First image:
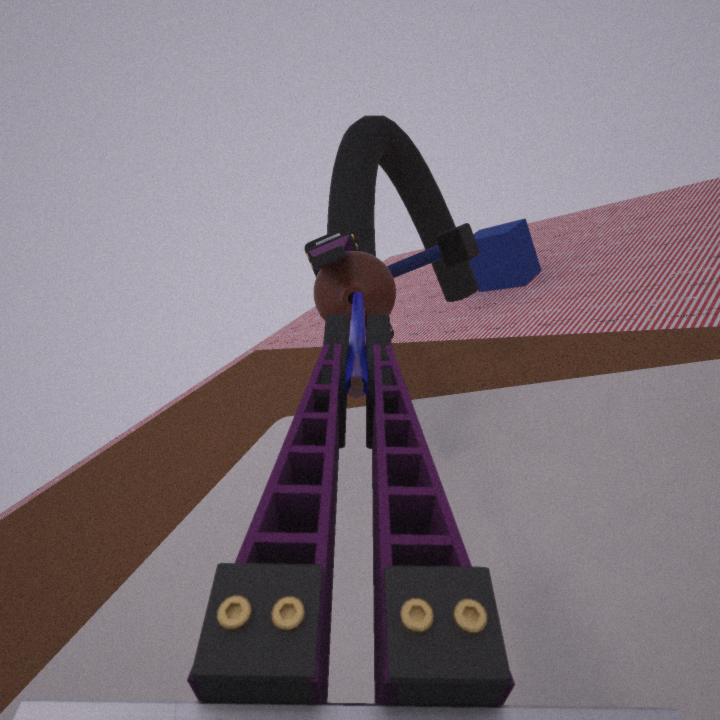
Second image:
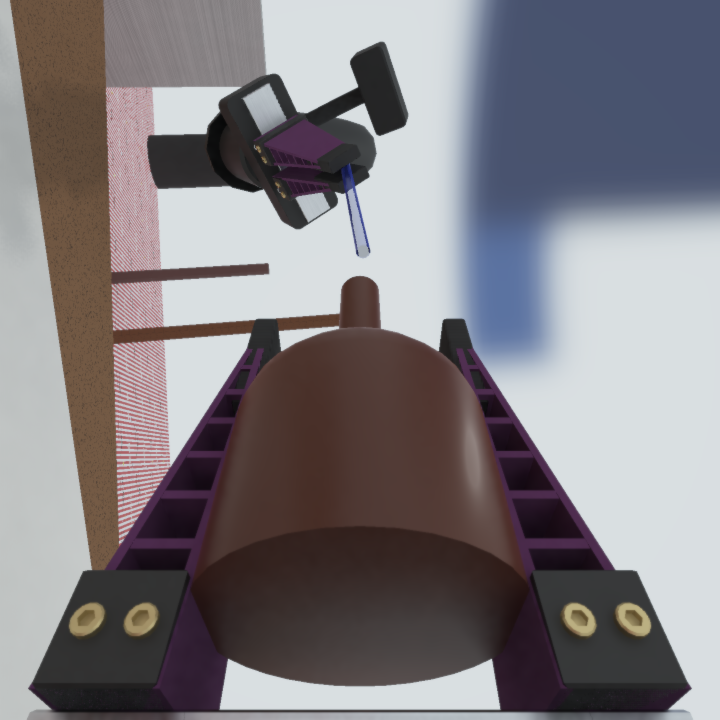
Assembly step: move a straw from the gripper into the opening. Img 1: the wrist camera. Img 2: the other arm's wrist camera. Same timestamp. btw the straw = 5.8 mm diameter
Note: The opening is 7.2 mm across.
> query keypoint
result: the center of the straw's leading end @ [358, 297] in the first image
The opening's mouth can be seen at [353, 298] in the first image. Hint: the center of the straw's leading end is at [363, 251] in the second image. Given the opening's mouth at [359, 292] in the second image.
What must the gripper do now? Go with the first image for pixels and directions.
Swing the straw's back end 5 deg up in the image, pivoting on its tip. Move the straw 2.6 mm left and 2.4 mm down in the image. Then guide it straight in.
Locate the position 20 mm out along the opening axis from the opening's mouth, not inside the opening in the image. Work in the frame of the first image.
[353, 300]
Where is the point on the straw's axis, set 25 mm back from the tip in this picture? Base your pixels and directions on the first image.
[358, 304]
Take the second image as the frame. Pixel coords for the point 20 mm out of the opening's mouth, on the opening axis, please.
[359, 266]
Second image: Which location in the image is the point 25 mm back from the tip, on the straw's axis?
[358, 227]
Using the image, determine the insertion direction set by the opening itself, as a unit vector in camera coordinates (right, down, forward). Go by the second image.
[0.00, 0.62, -0.78]
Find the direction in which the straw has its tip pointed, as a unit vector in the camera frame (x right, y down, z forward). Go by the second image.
[0.08, 0.59, -0.80]
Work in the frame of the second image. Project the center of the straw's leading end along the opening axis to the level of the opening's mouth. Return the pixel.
[363, 284]
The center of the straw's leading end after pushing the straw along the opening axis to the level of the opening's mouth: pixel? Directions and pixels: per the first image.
[358, 294]
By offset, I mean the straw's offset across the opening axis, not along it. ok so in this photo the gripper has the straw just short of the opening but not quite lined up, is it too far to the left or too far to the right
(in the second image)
too far to the right
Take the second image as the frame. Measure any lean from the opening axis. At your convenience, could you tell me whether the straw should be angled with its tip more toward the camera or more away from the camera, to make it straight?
Away
